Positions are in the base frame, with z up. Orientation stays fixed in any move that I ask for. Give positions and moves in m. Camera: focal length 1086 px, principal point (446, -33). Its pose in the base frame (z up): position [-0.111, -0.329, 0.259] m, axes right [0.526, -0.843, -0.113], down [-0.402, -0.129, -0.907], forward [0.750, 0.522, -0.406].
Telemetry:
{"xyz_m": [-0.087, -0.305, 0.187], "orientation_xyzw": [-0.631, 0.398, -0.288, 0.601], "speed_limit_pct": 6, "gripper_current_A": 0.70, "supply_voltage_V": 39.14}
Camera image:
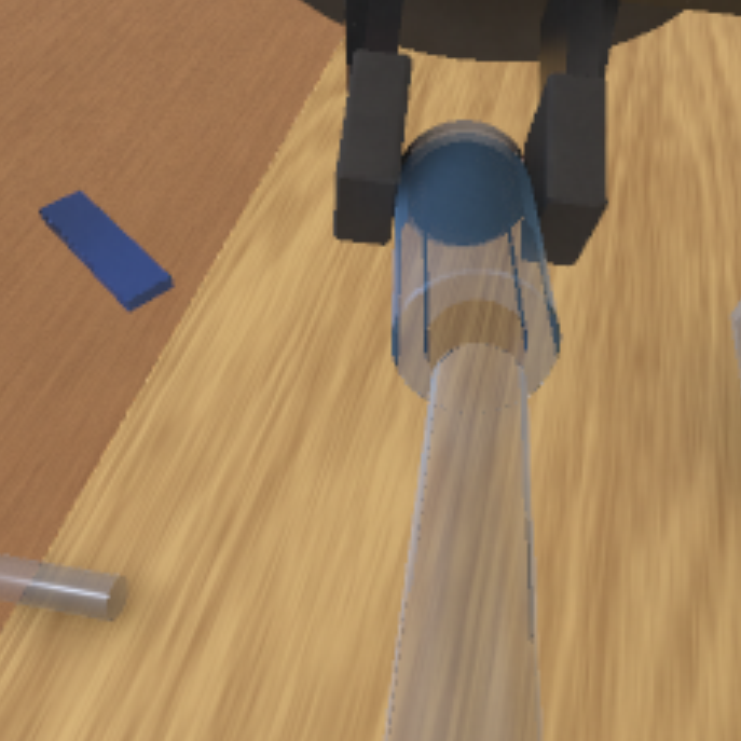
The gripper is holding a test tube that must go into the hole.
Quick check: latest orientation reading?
[-0.631, 0.398, -0.288, 0.601]
